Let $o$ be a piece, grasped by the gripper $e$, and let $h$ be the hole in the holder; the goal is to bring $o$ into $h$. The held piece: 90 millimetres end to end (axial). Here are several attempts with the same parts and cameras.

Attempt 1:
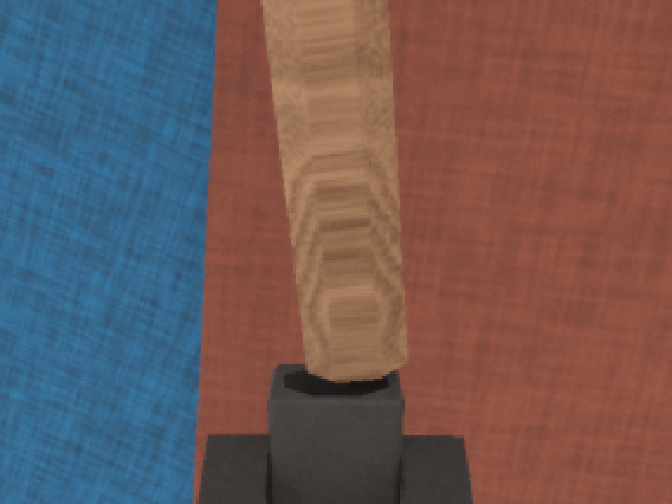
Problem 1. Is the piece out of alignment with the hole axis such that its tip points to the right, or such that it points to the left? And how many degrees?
6 degrees right
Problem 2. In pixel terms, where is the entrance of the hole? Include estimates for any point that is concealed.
(335, 381)

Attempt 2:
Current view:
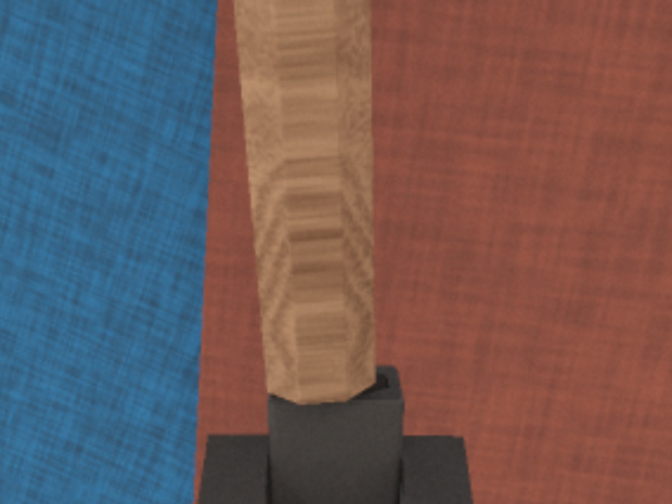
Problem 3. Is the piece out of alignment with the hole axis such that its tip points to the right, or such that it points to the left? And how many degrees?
3 degrees right
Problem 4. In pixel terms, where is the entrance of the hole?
(335, 381)

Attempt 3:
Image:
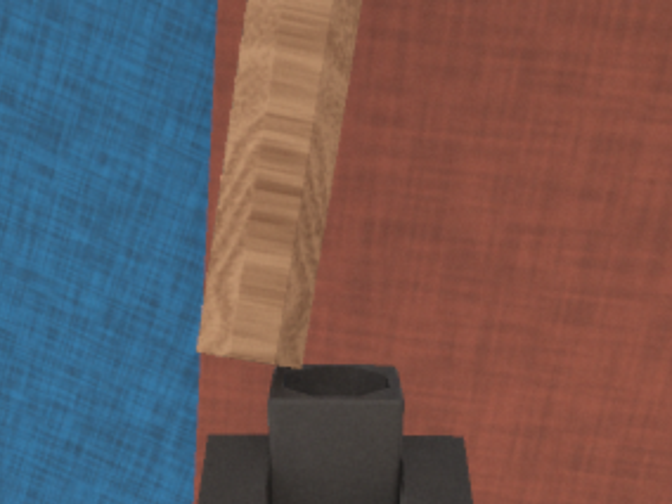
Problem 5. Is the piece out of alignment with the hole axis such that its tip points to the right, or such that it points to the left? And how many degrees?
10 degrees left
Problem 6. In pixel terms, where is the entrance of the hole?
(335, 381)

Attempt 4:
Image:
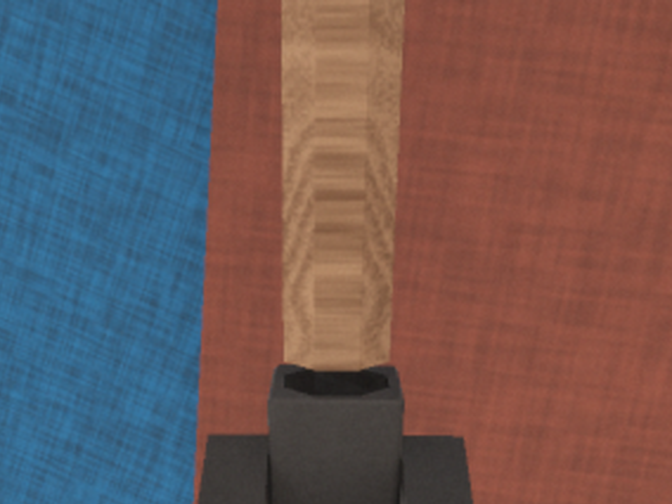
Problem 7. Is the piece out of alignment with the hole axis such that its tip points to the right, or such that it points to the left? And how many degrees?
0 degrees
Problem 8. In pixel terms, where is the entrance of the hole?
(335, 381)

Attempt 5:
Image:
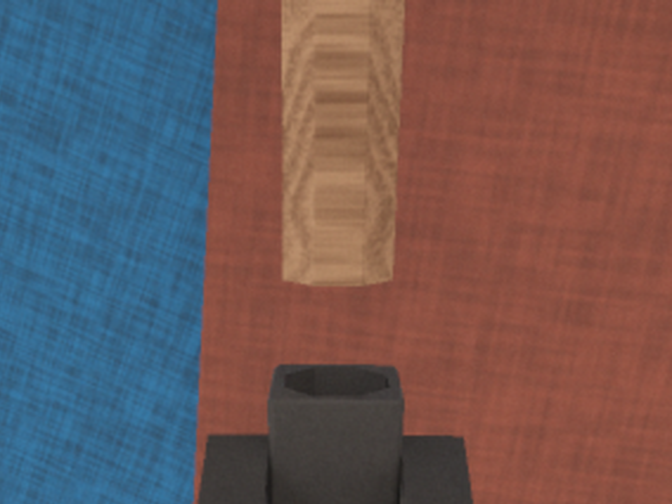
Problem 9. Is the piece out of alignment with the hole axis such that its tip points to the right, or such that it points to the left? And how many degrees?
0 degrees
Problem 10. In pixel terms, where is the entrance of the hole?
(335, 381)

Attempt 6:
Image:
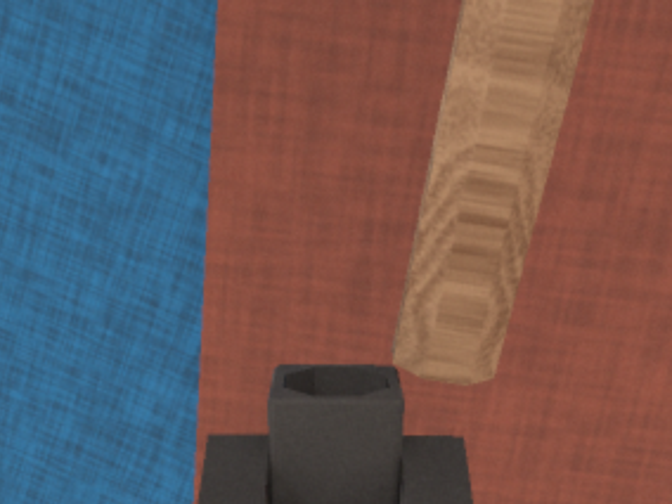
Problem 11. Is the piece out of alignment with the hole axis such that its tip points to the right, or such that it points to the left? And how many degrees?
9 degrees left
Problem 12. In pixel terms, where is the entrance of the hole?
(335, 381)

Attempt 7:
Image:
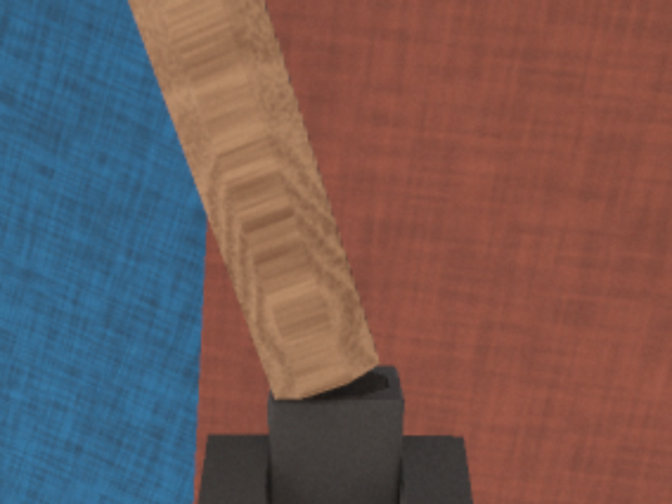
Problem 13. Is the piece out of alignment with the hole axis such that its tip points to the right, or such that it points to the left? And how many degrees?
19 degrees right
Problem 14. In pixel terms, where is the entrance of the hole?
(335, 381)

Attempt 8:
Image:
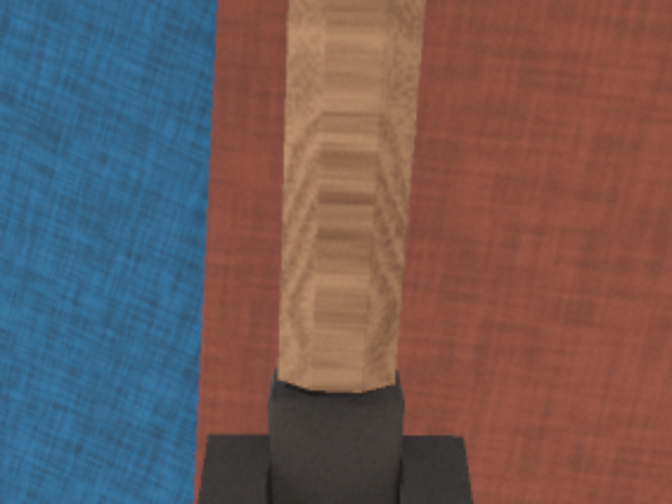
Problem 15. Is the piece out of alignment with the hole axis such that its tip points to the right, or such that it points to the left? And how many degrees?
2 degrees left
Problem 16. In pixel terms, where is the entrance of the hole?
(335, 381)
